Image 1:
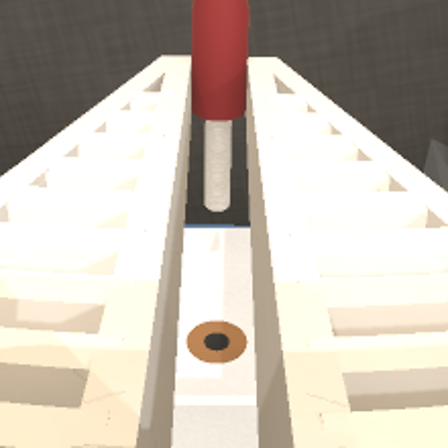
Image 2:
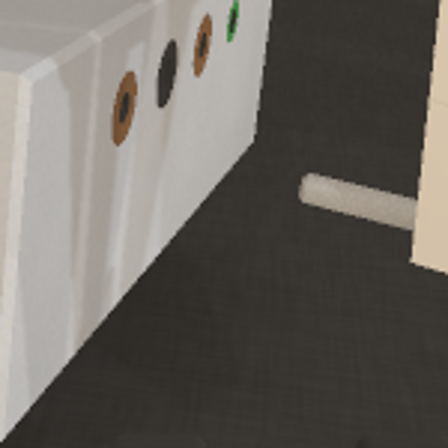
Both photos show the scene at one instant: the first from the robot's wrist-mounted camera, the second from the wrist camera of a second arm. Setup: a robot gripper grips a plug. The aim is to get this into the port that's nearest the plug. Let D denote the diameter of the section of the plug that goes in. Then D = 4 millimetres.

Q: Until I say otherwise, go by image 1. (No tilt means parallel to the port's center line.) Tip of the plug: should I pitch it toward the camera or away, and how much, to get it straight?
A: Away, 3°

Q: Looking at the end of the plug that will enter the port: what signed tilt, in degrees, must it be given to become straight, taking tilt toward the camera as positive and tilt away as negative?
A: -3°

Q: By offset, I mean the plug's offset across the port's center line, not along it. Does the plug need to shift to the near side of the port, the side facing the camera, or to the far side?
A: near

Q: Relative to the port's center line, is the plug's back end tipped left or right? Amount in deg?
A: 0°

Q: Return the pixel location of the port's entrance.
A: (216, 341)

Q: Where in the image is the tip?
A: (217, 206)

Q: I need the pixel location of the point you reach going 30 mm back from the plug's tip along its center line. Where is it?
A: (219, 34)

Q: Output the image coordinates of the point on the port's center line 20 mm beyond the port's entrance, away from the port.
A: (217, 257)

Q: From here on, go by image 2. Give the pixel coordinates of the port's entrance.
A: (124, 108)

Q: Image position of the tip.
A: (301, 186)

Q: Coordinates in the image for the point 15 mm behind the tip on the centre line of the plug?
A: (413, 214)

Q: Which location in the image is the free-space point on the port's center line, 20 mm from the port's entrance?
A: (267, 135)

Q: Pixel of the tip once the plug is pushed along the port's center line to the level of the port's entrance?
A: (120, 150)

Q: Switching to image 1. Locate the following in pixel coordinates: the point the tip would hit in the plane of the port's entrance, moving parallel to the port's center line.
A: (215, 316)

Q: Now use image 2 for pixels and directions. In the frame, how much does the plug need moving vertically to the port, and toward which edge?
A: 6 mm, toward the top edge
